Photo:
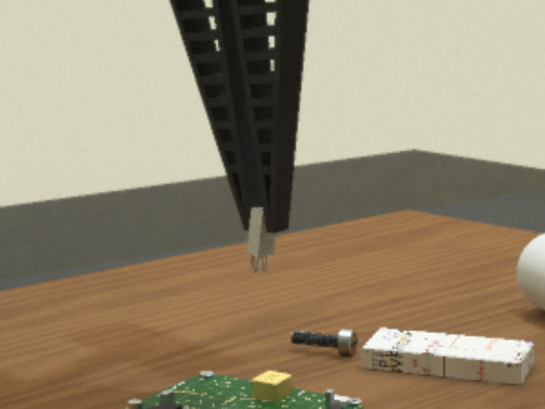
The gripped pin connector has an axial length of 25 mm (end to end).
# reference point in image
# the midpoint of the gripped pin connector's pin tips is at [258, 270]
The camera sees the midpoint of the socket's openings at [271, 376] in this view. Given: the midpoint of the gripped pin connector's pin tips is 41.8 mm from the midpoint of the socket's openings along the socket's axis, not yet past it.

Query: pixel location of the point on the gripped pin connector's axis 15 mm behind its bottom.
[262, 233]
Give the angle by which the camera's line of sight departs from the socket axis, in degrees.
73
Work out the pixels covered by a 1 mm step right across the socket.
2.6
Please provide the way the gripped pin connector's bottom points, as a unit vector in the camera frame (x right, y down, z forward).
[-0.09, 0.99, 0.11]
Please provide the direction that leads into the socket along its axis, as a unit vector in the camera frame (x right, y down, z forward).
[0.03, 1.00, 0.08]
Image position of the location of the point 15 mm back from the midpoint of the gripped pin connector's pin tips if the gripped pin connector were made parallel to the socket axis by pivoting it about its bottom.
[257, 232]
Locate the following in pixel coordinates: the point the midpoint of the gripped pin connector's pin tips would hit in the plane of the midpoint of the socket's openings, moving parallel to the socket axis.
[260, 376]
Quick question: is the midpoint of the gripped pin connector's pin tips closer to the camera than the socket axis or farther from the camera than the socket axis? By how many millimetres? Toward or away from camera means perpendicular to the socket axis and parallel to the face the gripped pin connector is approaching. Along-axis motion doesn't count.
Unclear from this view: probably between 5.0 mm closer and 6.0 mm farther. I'd look again from closer, or from another side.
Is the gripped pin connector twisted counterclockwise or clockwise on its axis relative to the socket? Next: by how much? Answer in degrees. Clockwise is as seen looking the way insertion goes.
Unclear from this view: probably between 27 deg clockwise and 29 deg counterclockwise. I'd look again from closer, or from another side.
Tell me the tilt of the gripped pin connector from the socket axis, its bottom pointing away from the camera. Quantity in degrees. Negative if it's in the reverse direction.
+1
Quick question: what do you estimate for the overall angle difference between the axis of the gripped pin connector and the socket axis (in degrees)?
7
